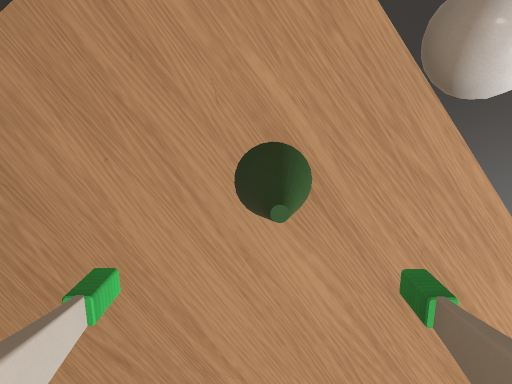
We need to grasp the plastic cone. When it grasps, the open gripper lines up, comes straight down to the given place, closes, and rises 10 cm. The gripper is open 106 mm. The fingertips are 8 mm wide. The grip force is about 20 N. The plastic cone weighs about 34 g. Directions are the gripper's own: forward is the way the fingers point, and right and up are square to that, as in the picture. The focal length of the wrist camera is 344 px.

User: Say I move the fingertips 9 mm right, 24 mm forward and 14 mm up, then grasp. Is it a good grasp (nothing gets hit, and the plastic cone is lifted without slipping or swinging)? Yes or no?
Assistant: No

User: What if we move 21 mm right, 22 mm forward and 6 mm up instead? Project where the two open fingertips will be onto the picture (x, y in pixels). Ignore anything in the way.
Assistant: (185, 245) and (428, 246)

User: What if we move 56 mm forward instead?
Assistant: (161, 231) and (358, 232)

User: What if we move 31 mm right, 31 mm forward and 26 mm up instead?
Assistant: (211, 195) and (447, 195)

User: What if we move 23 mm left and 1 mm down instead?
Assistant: (59, 282) and (337, 283)

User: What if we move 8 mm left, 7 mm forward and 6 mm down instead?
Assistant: (109, 286) and (372, 287)

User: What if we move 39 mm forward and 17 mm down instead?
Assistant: (153, 275) and (365, 276)
